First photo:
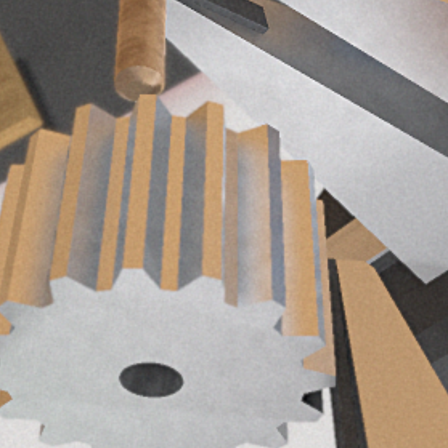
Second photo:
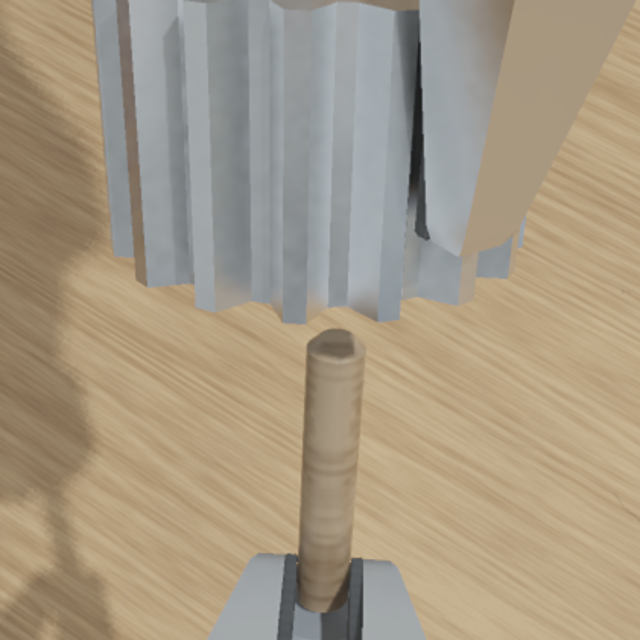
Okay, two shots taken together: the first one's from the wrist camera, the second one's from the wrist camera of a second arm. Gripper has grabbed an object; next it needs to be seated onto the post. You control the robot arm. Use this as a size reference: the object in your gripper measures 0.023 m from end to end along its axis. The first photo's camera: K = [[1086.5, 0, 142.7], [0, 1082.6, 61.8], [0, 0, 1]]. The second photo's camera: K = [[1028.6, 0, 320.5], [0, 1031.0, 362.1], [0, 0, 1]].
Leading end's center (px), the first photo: (162, 208)
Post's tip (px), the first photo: (138, 91)
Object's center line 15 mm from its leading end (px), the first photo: (155, 315)
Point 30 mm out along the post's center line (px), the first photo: (129, 291)
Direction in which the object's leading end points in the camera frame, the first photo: [0.07, -0.67, 0.74]
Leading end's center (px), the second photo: (317, 232)
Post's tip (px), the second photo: (337, 337)
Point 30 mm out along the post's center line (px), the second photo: (353, 42)
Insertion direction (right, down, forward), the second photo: [-0.04, 0.86, 0.51]
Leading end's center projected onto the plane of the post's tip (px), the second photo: (311, 364)
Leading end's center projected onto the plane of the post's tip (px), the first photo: (164, 122)

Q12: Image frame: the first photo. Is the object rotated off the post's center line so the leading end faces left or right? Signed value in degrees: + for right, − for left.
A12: 2

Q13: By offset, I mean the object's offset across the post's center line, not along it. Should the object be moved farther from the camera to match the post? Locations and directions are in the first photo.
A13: No

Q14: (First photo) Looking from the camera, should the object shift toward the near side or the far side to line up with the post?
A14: Near side

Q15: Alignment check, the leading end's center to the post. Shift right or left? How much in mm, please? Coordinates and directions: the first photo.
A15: Left, 3 mm

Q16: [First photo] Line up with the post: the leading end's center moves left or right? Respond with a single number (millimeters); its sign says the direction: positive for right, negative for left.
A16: -3
